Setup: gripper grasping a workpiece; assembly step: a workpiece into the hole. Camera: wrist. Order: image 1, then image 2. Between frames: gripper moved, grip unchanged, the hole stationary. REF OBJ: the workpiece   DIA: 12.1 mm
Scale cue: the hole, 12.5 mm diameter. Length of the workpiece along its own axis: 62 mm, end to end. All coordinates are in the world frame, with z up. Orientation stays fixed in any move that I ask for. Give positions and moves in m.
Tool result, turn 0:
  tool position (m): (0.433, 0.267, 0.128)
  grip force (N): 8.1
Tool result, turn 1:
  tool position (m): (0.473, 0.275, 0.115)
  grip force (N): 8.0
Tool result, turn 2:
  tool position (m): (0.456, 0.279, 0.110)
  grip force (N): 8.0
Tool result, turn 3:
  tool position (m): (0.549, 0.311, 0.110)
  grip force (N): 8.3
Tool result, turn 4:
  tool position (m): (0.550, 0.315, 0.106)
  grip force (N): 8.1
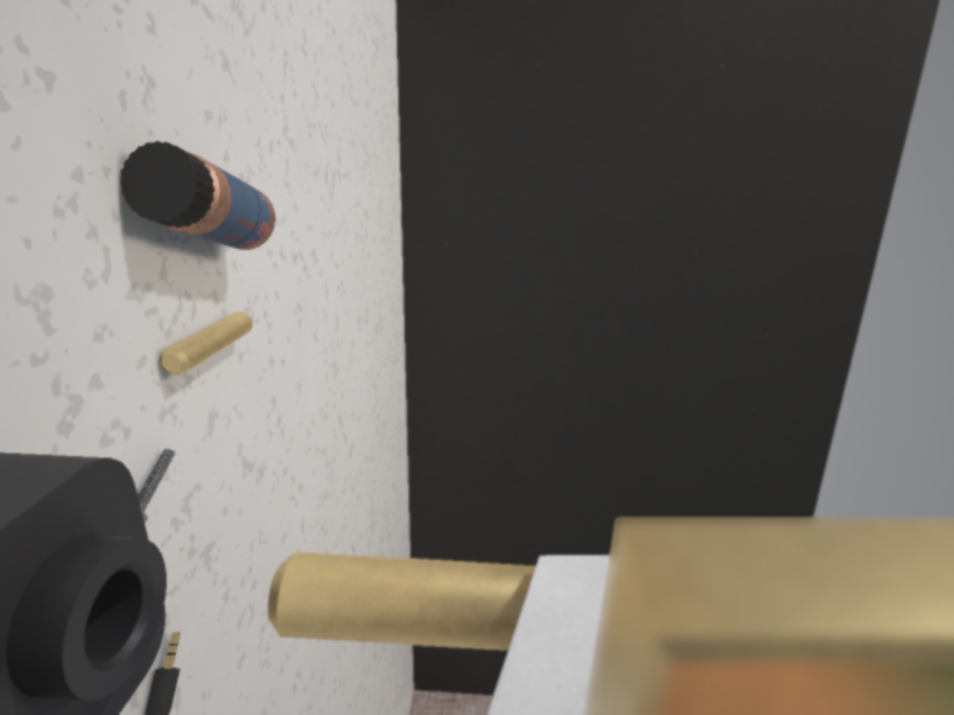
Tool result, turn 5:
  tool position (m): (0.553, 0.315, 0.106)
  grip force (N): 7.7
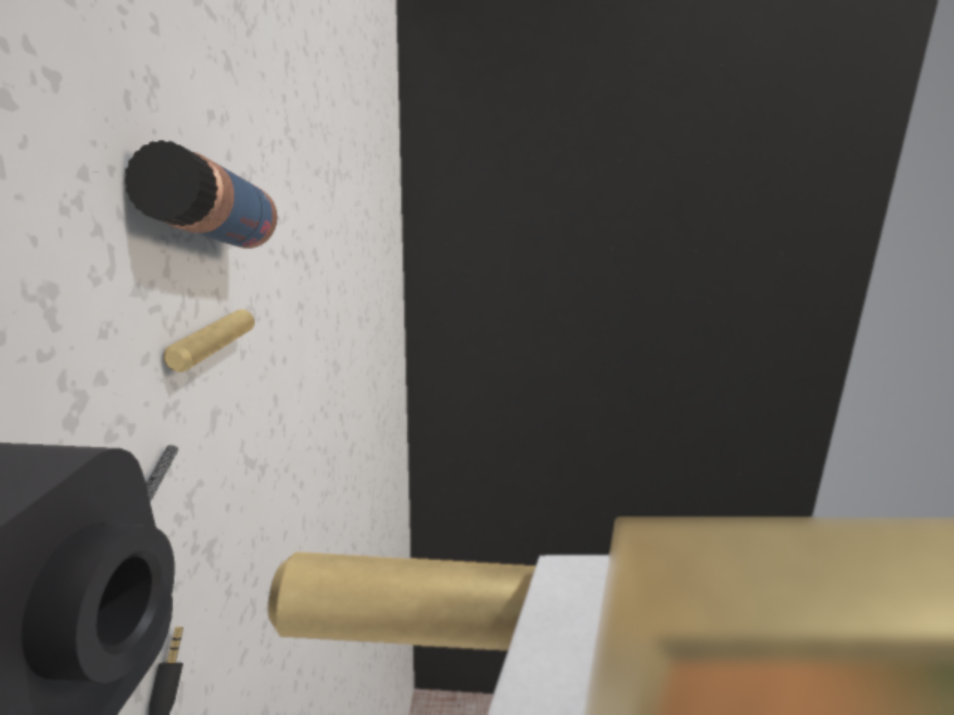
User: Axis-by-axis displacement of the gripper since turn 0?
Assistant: (0.120, 0.048, -0.022)
